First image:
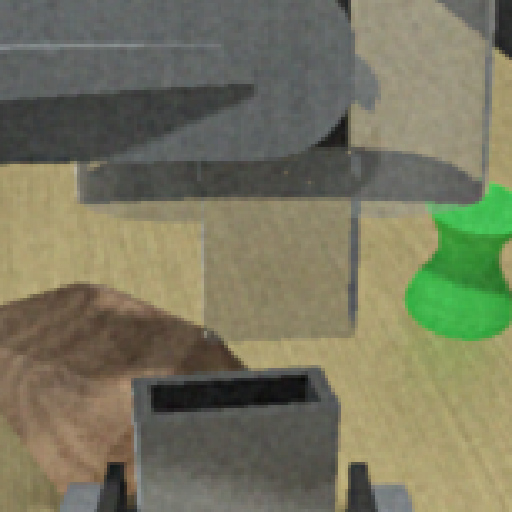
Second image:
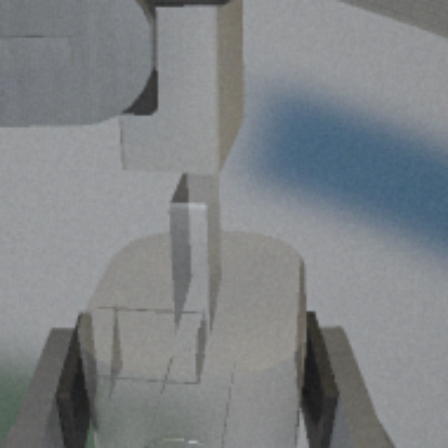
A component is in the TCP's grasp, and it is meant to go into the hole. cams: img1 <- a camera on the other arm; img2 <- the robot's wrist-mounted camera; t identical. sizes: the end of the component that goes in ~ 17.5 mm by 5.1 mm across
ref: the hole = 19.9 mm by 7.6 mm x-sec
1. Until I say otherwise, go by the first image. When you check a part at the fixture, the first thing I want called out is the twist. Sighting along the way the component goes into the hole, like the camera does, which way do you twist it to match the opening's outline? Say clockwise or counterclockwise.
counterclockwise
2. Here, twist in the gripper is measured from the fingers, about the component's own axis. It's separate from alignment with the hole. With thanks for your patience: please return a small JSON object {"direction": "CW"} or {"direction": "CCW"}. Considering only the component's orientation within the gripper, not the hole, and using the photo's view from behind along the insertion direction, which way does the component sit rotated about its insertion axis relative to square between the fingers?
{"direction": "CCW"}
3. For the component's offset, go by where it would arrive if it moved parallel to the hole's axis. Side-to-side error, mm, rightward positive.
5.4 mm
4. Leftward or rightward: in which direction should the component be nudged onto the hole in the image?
Leftward
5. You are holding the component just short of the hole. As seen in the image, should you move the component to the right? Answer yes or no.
No
